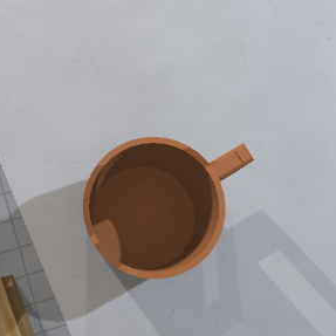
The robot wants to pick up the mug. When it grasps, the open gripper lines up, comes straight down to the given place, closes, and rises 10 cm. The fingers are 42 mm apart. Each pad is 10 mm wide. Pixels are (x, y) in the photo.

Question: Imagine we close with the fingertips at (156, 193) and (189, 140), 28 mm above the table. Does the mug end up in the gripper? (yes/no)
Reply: yes
